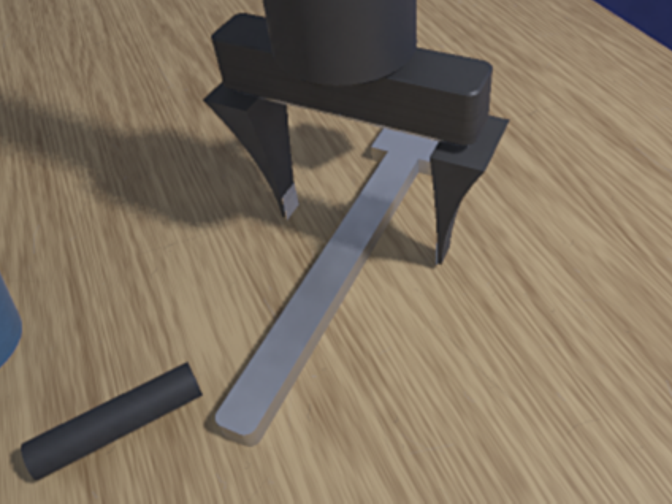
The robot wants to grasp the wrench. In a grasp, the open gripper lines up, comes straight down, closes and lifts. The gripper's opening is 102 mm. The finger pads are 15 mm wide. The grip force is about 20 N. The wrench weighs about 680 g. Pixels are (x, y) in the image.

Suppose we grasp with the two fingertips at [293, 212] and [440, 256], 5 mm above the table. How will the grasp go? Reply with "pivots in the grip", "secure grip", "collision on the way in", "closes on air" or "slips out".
secure grip
